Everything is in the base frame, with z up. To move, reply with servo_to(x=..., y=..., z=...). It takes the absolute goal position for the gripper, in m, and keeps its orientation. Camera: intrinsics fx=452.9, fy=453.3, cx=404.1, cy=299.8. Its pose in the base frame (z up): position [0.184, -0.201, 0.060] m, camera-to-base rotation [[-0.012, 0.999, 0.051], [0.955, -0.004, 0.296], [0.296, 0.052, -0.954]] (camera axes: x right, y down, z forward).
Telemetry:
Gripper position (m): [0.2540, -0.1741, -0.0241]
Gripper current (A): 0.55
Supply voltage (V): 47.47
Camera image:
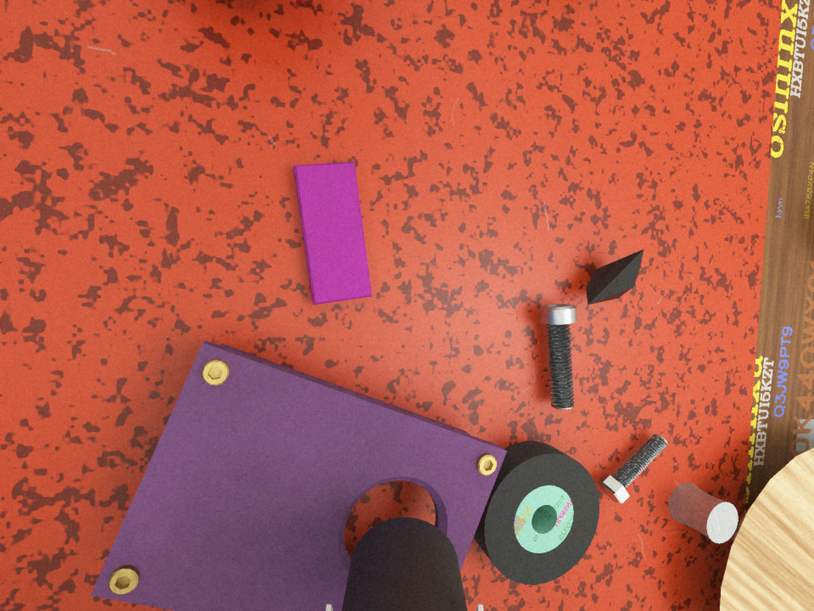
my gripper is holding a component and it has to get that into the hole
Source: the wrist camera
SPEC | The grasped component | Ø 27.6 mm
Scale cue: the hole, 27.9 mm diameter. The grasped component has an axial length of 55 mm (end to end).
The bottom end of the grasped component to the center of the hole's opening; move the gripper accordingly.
servo_to(x=0.2517, y=-0.1729, z=-0.0371)
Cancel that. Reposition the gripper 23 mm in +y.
servo_to(x=0.2540, y=-0.1511, z=-0.0241)
